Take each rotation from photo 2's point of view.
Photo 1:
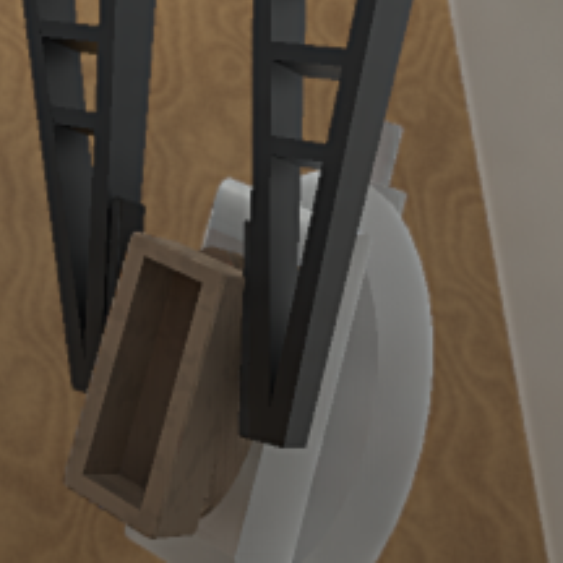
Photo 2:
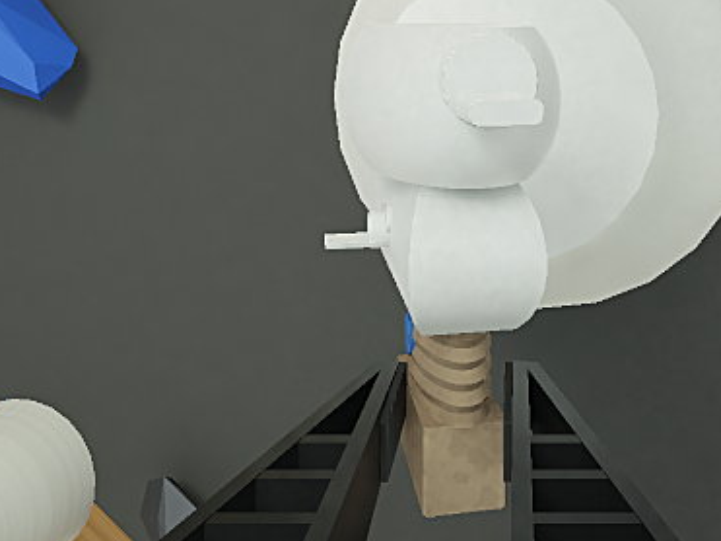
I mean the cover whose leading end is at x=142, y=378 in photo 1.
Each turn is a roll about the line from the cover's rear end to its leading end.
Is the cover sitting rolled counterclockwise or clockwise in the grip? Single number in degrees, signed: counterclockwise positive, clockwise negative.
13
